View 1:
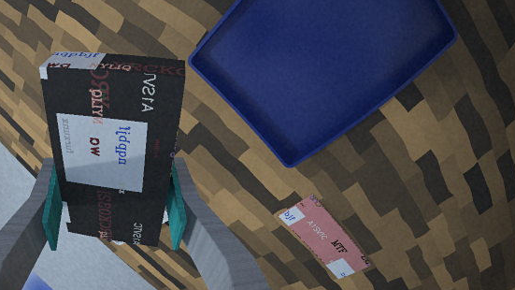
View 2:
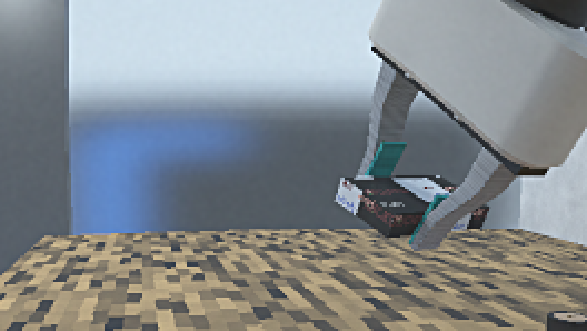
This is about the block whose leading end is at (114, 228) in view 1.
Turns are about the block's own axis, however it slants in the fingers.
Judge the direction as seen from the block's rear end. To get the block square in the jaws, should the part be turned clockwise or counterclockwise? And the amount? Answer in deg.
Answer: counterclockwise, 12 degrees
